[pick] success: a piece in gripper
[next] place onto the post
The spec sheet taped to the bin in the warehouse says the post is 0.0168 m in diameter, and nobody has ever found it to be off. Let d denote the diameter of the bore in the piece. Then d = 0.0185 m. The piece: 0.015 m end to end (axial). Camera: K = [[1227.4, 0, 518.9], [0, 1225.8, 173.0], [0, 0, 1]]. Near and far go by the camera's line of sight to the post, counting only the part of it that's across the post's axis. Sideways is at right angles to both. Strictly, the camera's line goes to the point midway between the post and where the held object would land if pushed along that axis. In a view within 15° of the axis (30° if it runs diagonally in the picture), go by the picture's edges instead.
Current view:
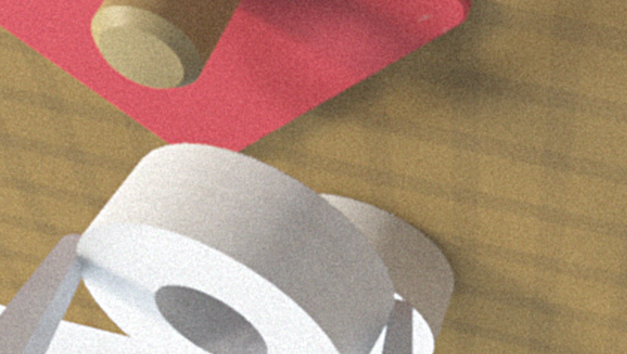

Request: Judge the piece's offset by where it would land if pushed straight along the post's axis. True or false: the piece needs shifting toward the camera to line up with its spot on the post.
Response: True

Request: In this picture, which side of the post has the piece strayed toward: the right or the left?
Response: It has strayed toward the right.

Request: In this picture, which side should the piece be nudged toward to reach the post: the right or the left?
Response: It should be nudged toward the left.

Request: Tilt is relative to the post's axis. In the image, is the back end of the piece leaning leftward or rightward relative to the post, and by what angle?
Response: Leftward, 8°

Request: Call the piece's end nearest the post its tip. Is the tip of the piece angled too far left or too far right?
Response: Too far right

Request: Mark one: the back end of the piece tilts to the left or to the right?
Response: left
